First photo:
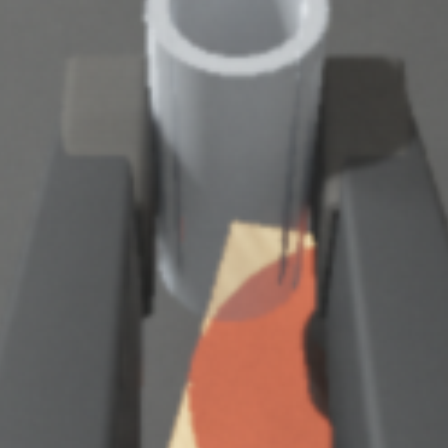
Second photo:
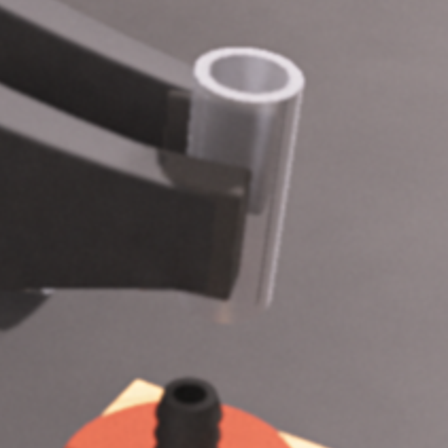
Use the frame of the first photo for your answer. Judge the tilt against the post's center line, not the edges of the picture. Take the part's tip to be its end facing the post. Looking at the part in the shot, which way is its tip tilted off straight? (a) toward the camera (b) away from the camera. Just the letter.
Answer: a
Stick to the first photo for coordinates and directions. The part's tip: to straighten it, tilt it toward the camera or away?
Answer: Away, by 3°.
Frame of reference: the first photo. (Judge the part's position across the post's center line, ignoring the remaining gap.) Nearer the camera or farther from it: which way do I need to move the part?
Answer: Nearer the camera.
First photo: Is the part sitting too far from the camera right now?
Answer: Yes
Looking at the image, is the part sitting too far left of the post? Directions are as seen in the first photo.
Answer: Yes
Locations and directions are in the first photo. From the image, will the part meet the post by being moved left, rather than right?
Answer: No
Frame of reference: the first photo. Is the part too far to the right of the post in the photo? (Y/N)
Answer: N
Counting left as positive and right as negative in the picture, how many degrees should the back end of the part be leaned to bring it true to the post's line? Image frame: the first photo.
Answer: 6°
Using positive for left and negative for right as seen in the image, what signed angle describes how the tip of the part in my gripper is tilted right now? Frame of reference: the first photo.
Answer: 6°
